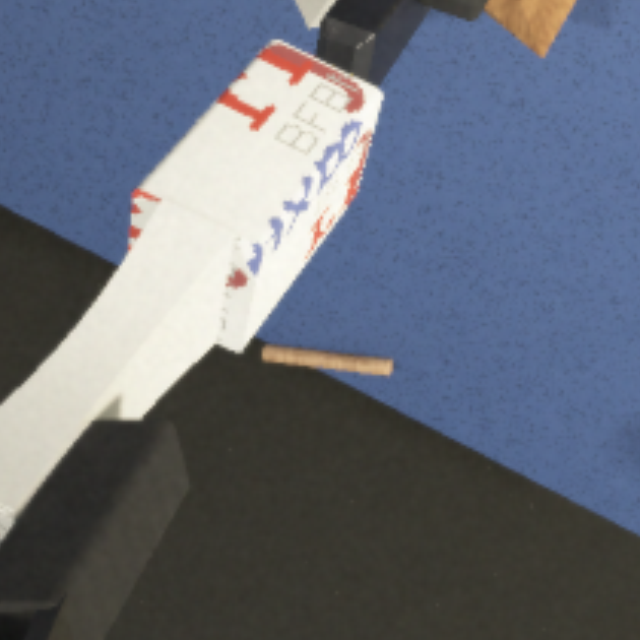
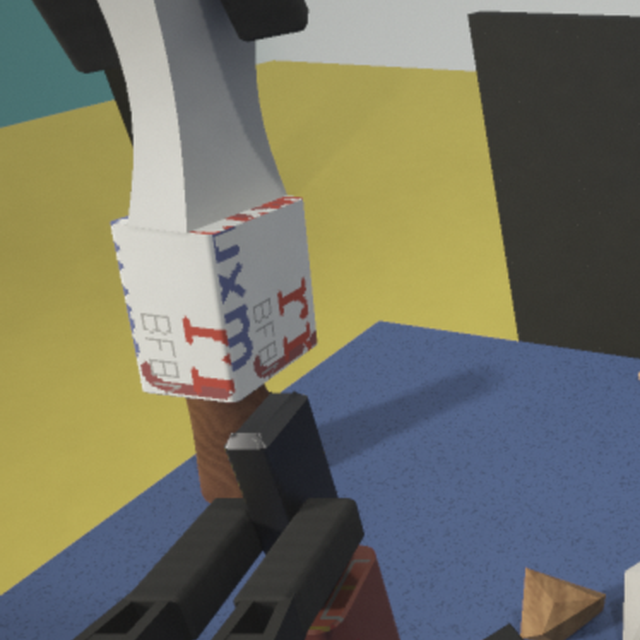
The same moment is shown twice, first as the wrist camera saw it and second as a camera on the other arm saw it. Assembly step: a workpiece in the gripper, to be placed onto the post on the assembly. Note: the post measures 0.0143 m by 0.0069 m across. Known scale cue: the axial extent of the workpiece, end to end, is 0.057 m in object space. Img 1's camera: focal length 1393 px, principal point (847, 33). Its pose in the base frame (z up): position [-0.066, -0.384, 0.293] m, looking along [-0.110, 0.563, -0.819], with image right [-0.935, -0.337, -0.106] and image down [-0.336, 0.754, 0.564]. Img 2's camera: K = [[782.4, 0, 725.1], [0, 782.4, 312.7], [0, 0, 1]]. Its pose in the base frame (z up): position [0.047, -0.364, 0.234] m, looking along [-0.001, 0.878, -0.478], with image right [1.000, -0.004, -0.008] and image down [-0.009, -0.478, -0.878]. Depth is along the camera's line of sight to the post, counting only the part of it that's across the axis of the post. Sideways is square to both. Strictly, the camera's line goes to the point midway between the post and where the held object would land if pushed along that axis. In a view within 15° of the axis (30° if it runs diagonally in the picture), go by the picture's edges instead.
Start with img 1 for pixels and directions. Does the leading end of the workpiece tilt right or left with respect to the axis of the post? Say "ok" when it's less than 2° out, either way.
right
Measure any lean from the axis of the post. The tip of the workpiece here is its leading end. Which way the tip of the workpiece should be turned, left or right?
It should be turned to the left.
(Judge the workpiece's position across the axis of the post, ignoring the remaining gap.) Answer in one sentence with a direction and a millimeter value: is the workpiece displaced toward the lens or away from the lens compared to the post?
It is displaced 1 mm toward the lens.
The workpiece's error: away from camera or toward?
Toward the camera.
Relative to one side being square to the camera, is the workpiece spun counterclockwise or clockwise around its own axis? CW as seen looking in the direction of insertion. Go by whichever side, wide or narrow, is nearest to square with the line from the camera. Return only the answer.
counterclockwise
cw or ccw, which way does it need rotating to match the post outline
ccw
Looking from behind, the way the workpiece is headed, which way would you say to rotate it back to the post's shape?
Counterclockwise.
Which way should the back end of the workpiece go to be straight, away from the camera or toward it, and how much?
Toward the camera, 8 degrees.
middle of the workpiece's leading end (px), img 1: (316, 119)
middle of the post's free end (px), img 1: (335, 75)
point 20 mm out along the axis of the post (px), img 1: (260, 180)
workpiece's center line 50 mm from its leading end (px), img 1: (23, 479)
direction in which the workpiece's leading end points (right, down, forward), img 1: [0.25, -0.61, 0.75]
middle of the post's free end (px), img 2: (264, 411)
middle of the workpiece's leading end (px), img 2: (237, 366)
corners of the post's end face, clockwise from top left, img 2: (269, 390), (297, 390), (259, 435), (229, 435)
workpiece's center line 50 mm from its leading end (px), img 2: (187, 19)
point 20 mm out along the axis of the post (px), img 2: (227, 300)
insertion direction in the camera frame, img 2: [0.00, 0.88, 0.48]
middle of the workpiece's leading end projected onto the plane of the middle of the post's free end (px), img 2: (253, 414)
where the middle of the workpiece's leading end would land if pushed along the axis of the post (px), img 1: (347, 75)
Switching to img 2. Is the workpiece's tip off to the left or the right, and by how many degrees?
The left, 9°
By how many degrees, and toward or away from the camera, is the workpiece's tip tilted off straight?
2 degrees, toward the camera.
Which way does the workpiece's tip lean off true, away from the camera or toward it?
Toward
